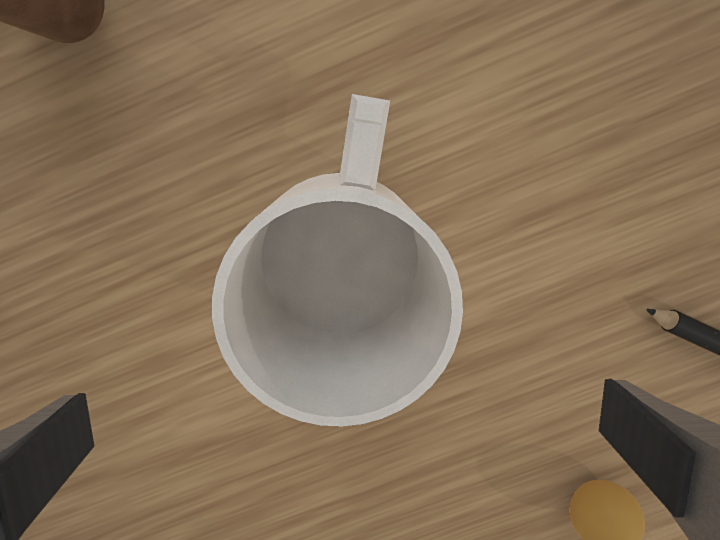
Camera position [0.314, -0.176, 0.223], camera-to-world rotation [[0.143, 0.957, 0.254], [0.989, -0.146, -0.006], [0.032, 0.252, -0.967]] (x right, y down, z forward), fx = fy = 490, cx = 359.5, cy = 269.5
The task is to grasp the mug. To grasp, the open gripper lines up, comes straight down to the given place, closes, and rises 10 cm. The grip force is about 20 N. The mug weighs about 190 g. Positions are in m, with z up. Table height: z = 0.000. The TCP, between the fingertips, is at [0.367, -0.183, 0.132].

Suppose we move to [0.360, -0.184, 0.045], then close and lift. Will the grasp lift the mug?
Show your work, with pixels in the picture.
Open fingertips: [200, 275] and [482, 269]
Their height above the table: 0.045 m
Way in: clear.
The fingers overlap it by 0.032 m from their tips.
Width at the pads: 0.078 m
Once gripped, the pads press on it head-on.
Weight: about 190 g
Center of mass: [341, 263], 0.001 m horizontally from the middle of where it's gripped
The pads can hold that.
Answer: Yes

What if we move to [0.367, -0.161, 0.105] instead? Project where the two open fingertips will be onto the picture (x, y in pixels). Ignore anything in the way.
[226, 350] and [630, 340]

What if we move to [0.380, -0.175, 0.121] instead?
[165, 436] and [614, 422]

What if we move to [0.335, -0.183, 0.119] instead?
[77, 252] and [568, 243]

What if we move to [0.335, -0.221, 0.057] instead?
[62, 229] and [377, 223]

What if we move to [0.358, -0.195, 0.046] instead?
[169, 276] and [454, 270]
